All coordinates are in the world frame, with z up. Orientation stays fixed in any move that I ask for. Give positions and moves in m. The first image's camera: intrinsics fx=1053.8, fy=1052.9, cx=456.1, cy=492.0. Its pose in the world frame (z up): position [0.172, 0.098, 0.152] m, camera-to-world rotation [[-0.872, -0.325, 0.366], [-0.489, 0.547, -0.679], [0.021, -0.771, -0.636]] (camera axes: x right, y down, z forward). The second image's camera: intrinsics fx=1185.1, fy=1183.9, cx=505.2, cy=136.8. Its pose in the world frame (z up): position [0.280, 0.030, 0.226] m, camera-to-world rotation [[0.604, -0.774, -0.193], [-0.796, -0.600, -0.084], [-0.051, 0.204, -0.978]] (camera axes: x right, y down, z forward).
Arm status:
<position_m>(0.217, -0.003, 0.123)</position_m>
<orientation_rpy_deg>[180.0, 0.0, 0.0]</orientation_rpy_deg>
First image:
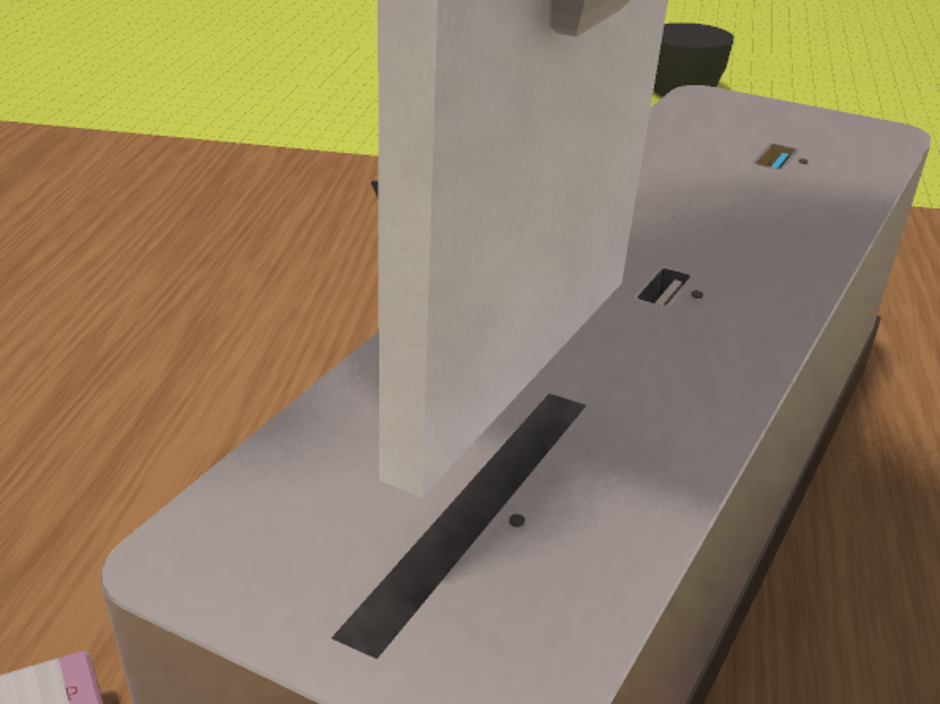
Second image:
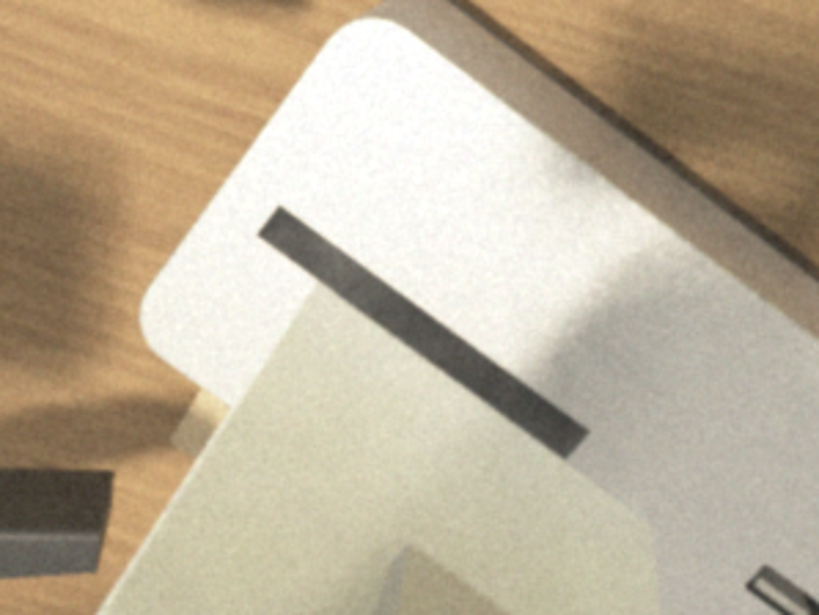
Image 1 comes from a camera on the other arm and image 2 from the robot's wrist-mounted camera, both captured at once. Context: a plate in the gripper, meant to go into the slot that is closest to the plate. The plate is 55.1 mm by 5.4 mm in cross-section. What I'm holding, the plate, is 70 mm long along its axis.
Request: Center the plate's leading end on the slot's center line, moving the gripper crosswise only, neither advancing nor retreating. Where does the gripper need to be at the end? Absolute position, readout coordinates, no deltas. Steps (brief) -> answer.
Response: Now at (0.217, -0.003, 0.123)
Move by (0.000, 0.010, 0.000)
x: 0.217 + 0.000 = 0.217
y: -0.003 + 0.010 = 0.007
z: 0.123 + 0.000 = 0.123
Answer: (0.217, 0.007, 0.123)
